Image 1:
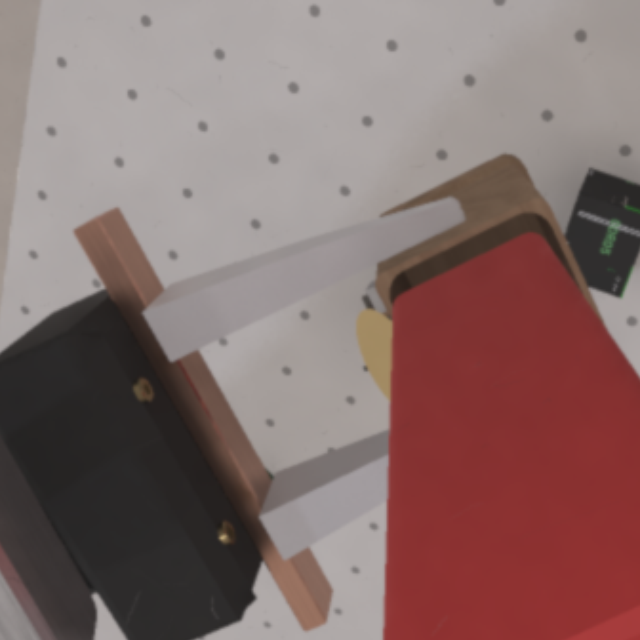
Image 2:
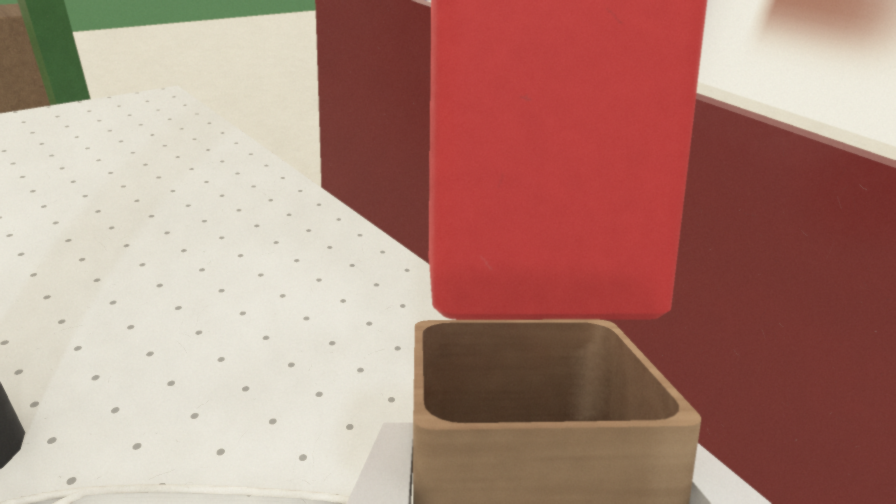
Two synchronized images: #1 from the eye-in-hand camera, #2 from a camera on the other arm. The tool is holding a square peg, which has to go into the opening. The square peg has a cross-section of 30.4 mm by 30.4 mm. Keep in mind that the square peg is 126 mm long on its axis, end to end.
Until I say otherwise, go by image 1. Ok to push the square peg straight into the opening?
Yes. It's lined up and straight, so guide it straight in.
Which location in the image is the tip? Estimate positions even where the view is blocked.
[498, 335]
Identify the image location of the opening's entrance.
[498, 320]
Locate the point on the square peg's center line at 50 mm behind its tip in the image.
[529, 433]
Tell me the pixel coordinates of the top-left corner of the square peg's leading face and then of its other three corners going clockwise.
[395, 302], [535, 234], [598, 367], [463, 431]
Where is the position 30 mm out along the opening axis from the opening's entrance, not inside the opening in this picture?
[513, 366]
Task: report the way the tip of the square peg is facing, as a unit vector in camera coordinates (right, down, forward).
[-0.07, -0.28, 0.96]
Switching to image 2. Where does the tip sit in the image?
[532, 285]
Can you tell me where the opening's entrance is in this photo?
[533, 362]
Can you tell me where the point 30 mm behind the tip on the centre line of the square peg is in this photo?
[544, 73]
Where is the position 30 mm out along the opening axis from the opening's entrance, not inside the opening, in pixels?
[545, 167]
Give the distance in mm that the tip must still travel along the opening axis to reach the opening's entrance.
12.7 mm
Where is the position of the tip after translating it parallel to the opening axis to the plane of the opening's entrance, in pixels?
[528, 364]
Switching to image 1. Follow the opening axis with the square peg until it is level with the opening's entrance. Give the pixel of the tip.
[492, 317]
